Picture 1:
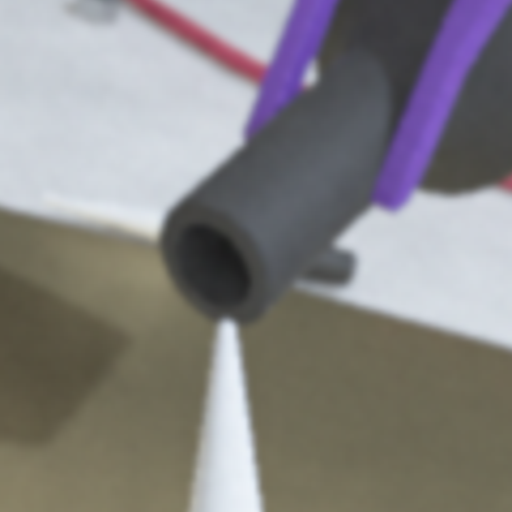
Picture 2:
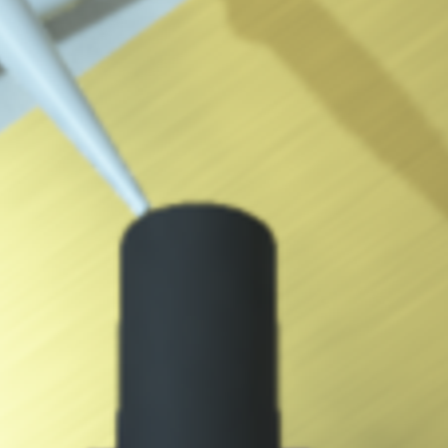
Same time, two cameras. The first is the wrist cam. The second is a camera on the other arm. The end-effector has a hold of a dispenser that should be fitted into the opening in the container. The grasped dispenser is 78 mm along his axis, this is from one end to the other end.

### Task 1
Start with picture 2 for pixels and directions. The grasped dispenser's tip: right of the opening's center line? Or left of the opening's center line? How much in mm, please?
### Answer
left, 5.4 mm

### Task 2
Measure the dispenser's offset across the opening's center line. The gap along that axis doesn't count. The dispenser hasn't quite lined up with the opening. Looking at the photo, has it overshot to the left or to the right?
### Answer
It has overshot to the left.

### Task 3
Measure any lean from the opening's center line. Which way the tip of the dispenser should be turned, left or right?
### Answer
It should be turned to the left.

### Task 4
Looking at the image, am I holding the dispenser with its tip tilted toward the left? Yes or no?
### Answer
No

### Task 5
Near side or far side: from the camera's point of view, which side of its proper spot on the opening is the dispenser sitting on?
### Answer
Far side

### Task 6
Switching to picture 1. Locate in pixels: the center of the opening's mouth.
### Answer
(212, 266)

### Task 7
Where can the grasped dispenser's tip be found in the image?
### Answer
(226, 327)

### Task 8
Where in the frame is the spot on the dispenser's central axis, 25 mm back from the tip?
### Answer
(225, 480)

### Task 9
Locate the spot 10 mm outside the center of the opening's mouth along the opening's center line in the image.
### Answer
(162, 313)

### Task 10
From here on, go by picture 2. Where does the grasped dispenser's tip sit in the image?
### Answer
(146, 213)

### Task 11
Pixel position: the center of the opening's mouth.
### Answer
(198, 243)

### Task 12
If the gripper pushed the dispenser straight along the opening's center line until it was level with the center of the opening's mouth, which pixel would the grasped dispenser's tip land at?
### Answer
(145, 257)

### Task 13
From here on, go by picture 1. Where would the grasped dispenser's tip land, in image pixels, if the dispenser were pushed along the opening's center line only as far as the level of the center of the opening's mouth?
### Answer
(251, 303)

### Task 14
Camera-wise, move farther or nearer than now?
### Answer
Farther

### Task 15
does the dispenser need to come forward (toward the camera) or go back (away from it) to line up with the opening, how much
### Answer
back, 1.1 mm
